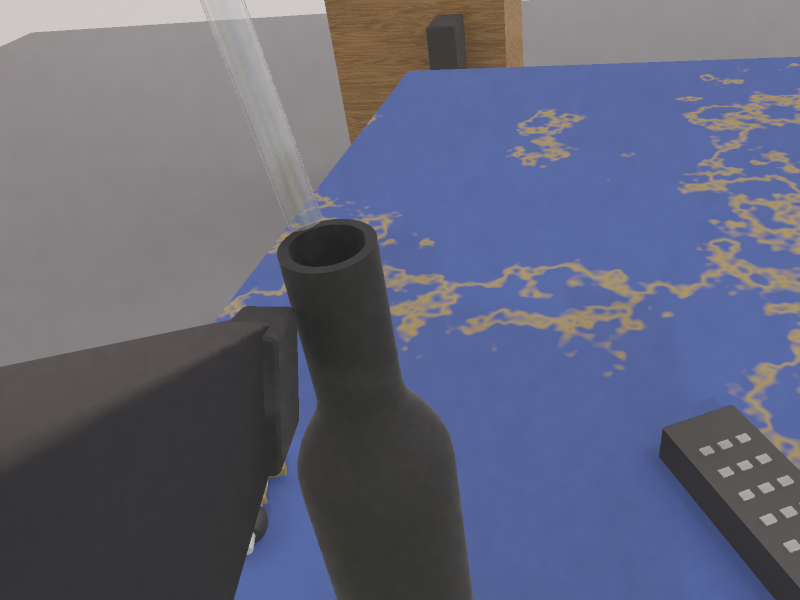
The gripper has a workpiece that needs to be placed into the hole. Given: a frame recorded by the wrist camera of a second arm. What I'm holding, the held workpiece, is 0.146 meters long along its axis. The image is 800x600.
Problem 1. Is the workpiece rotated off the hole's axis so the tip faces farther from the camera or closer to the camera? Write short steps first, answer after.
If it were straight, the workpiece would be seen about 62° from end-on
It's seen about 68° from end-on
Its rear end leans 68 - 62 = 6° farther from the camera, so its tip points closer to the camera
=> closer

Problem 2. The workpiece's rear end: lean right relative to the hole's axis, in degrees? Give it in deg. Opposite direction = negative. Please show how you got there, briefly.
Tip at (305, 222)
30 mm back along its center line: (234, 32)
If it were straight, that would be at (259, 31)
The difference has a component of 25.0 px left
At about 7.34 px/mm, that's 25.0 / 7.34 = 3.4 mm
Its rear end leans asin(3.4 / 30) = 7° that way, so its tip points right
=> -7

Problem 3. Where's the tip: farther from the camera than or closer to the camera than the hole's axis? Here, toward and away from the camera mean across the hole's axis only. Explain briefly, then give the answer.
Tip at (305, 222), hole at (327, 244)
Gap along the axis ≈ 2.7 mm
Pushed straight in, it lands at (309, 237)
Its miss has a component of 11.3 px farther from the camera
Scale that way ≈ 3.09 px/mm
Offset = 11.3 / 3.09 = 3.7 mm
=> farther
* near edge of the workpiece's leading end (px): (306, 229)
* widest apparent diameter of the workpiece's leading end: 35 px
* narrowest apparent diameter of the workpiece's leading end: 13 px
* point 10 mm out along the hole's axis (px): (314, 188)
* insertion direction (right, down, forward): [0.13, 0.80, 0.58]
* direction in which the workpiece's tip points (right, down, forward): [0.26, 0.82, 0.50]
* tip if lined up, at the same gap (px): (323, 229)
